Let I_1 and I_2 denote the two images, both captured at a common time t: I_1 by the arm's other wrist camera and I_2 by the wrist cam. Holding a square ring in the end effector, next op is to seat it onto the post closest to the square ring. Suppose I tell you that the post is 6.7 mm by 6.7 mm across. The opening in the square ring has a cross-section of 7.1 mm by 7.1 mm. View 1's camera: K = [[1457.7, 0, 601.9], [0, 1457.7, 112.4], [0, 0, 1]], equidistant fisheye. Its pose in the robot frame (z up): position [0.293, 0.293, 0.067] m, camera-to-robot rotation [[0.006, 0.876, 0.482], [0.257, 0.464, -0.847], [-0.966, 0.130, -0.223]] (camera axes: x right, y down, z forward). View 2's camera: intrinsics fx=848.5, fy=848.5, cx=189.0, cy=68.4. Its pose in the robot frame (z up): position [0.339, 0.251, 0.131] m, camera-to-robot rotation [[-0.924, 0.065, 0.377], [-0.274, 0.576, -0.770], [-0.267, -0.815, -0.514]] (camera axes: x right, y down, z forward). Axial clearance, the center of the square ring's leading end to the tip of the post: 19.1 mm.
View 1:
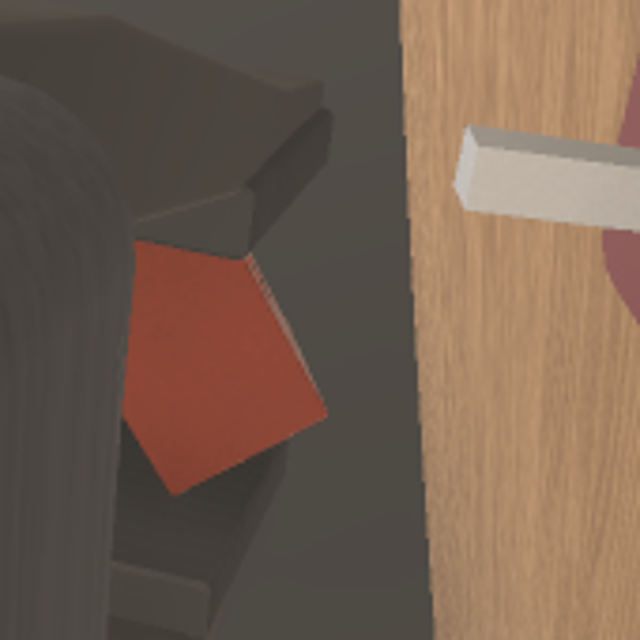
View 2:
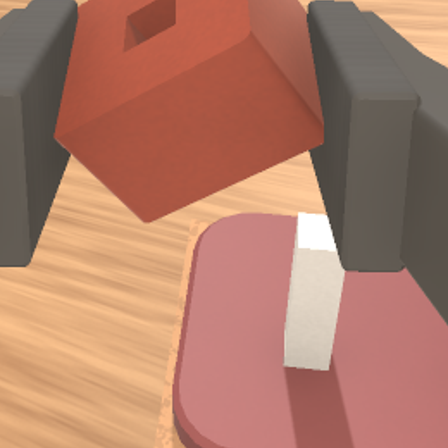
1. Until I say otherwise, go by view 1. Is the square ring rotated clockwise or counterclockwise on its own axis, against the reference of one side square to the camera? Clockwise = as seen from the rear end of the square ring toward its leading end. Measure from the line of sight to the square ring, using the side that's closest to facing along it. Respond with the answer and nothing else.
clockwise

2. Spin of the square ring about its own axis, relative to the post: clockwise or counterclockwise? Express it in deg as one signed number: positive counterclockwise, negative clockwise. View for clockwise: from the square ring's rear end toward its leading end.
6

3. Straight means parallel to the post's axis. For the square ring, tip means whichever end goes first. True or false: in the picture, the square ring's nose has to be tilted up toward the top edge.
False

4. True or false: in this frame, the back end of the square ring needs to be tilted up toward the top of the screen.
True

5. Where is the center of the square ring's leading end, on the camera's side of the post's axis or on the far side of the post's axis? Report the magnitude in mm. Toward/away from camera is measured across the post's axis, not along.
4.7 mm to the far side

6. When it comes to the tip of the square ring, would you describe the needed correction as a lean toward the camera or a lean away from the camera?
Away

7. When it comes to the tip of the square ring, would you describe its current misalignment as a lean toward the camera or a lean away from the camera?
Toward

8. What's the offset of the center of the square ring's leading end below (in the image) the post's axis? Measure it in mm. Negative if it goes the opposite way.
12.6

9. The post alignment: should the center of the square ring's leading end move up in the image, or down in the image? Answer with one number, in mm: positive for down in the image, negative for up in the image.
-12.6
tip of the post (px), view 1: [465, 166]
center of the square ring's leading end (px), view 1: [254, 267]
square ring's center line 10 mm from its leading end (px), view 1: [165, 313]
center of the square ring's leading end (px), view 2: [228, 112]
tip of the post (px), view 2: [322, 231]
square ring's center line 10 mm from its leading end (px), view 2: [184, 60]
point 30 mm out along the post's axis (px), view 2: [348, 46]
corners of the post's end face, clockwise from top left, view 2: [298, 212], [346, 216], [348, 252], [297, 247]
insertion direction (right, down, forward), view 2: [-0.01, 0.83, 0.56]
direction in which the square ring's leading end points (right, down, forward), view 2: [0.56, 0.65, 0.52]
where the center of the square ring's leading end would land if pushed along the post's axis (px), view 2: [223, 223]
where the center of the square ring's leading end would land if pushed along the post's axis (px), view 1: [439, 289]

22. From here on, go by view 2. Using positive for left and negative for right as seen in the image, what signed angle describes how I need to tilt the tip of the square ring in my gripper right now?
33°

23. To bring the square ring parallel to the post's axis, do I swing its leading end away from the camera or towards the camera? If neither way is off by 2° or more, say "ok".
towards

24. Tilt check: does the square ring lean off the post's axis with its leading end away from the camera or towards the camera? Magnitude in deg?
10° away
